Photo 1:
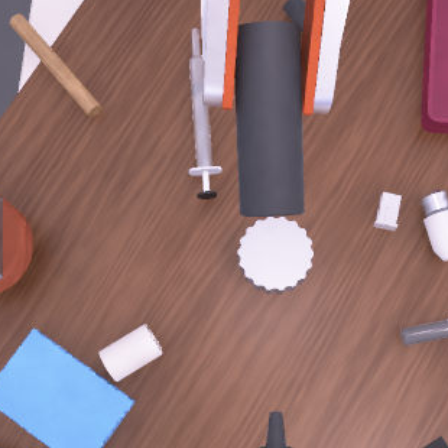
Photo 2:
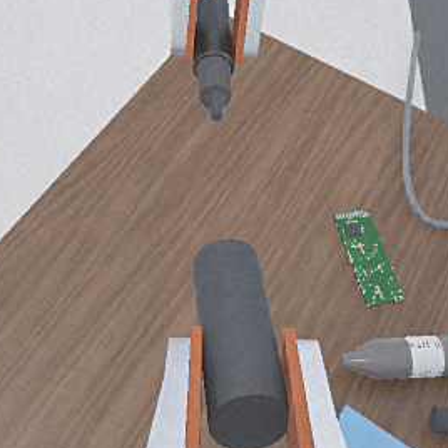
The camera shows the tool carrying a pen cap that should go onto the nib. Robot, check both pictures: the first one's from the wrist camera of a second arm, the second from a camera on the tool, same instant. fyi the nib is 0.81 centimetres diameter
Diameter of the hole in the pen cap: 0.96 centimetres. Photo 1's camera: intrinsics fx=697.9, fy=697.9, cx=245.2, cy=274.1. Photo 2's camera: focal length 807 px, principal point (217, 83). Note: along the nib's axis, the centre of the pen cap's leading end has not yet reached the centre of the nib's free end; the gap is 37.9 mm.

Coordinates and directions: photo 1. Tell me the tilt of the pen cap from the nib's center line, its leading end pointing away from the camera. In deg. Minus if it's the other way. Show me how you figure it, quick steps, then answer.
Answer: If it were straight, the pen cap would be seen about 96° from end-on
It's seen about 87° from end-on
Its rear end leans 96 - 87 = 9° towards the camera, so its leading end points away from the camera
Answer: 9
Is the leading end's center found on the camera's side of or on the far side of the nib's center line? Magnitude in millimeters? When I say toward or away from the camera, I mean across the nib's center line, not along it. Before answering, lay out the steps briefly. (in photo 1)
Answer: Photo 1: leading end at (272, 214), nib at (276, 412)
Photo 2: leading end at (225, 264), nib at (216, 117)
Let g be the gap along the axis, d the offset away from photo 1's camera, and s the offset to the right in photo 1
s ≈ -0.7 mm
In photo 1 it looks 37.9 mm out along the axis: 0.98 g + 0.17 d = 37.9
In photo 2 it looks 27.6 mm out along the axis: 0.66 g + 0.74 d - 0.15 s = 27.6
Solving: g = 38.1 mm, d = 3.2 mm
Answer: 3.2 mm to the far side
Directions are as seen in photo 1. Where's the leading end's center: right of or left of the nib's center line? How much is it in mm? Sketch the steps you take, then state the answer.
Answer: Leading end at (272, 214), nib at (276, 412)
Gap along the axis ≈ 37.9 mm
Pushed straight on, it lands at (272, 409)
Its miss has a component of 3.7 px left
Scale that way ≈ 5.23 px/mm
Offset = 3.7 / 5.23 = 0.7 mm
Answer: 0.7 mm left
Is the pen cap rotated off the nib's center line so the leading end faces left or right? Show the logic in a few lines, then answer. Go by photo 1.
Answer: Leading end at (272, 214)
30 mm back along its center line: (267, 55)
If it were straight, that would be at (272, 61)
The difference has a component of 4.7 px left
At about 5.2 px/mm, that's 4.7 / 5.2 = 0.9 mm
Its rear end leans asin(0.9 / 30) = 2° that way, so its leading end points right
Answer: right
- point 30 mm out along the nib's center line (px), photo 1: (275, 253)
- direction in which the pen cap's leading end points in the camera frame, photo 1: [0.04, 0.99, 0.14]
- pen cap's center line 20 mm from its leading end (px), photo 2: (238, 346)
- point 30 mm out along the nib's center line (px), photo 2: (223, 219)
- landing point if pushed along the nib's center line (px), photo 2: (217, 129)
